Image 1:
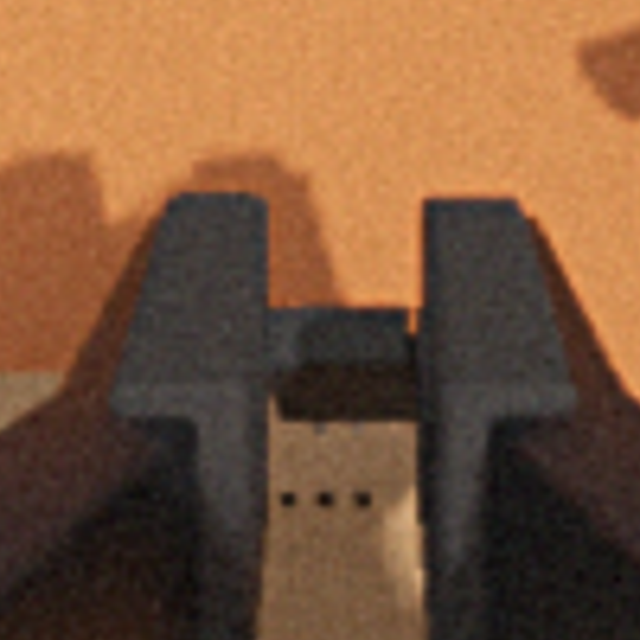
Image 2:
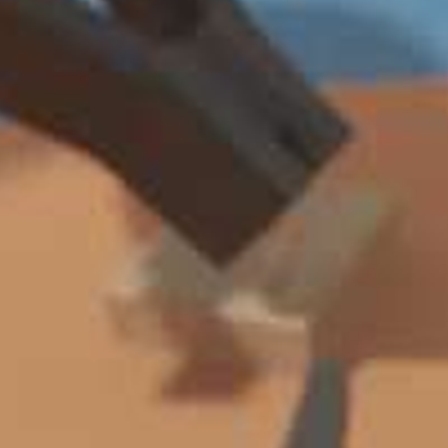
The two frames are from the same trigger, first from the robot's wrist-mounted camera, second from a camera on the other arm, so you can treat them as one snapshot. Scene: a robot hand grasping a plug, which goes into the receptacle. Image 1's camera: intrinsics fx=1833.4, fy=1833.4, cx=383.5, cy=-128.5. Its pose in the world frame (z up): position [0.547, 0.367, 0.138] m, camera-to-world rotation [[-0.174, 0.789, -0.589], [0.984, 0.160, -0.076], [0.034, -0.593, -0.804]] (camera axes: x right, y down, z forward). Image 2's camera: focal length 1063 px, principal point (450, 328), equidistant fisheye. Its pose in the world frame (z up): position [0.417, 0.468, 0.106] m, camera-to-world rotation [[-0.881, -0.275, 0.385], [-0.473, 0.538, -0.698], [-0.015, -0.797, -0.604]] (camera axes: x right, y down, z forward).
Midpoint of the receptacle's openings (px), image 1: (326, 500)
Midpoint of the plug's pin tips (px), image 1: (357, 427)
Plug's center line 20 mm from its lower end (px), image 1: (335, 333)
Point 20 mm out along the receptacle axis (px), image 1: (329, 394)
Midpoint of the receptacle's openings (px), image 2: (278, 282)
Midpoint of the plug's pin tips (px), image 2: (283, 254)
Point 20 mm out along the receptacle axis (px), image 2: (264, 172)
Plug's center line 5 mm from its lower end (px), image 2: (278, 225)
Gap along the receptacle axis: 7 mm
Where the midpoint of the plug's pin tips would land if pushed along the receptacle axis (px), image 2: (287, 291)
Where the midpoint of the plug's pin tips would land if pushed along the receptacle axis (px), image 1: (355, 463)

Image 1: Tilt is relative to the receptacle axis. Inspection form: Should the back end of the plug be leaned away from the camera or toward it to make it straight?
The back end should be leaned 4.7° away from the camera.

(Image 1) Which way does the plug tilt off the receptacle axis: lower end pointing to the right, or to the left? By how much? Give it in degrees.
Right, 4.7°

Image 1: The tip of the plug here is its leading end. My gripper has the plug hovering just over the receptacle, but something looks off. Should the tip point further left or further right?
Further left.

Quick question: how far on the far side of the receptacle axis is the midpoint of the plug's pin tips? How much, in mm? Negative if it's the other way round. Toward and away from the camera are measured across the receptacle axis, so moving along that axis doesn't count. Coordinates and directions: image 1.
3

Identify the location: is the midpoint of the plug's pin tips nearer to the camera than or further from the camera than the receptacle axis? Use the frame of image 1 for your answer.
Further

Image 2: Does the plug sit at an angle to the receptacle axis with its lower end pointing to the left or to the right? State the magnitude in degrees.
Right, 1.5°
